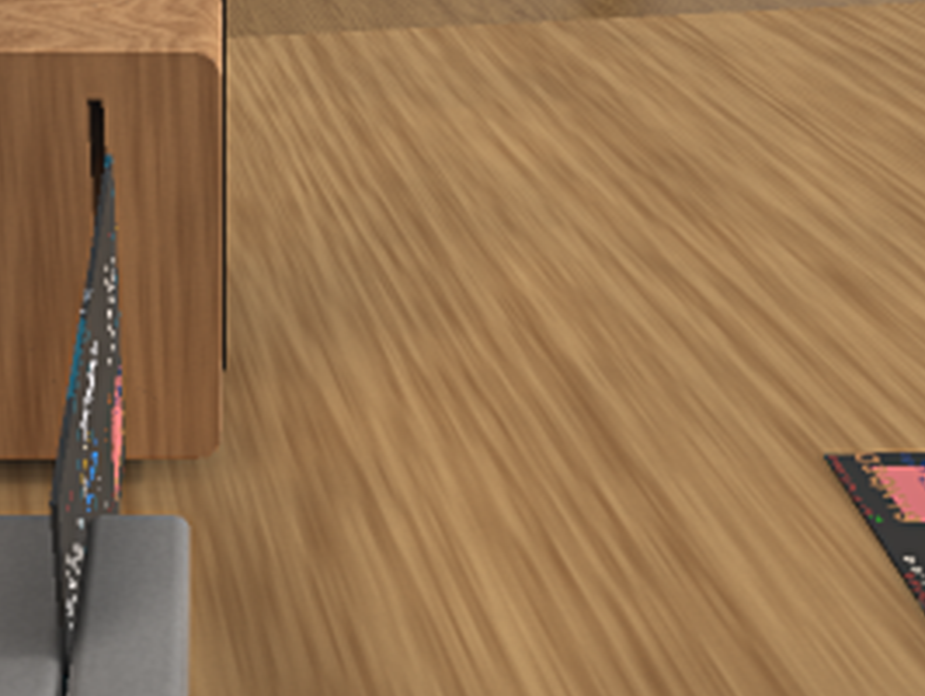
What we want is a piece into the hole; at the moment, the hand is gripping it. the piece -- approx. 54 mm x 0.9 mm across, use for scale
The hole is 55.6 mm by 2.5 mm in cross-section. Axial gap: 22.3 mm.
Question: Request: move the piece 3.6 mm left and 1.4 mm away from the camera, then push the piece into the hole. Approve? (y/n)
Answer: Yes. It's already straight, so go ahead.
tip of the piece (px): (116, 313)
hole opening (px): (102, 254)
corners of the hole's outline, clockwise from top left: (87, 99), (103, 99), (115, 392), (101, 392)
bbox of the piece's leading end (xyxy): [107, 162, 124, 448]
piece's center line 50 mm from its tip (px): (93, 504)
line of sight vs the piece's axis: 29.3°
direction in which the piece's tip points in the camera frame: [0.00, -0.51, 0.86]
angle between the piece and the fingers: 0.6°
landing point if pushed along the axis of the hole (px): (124, 249)
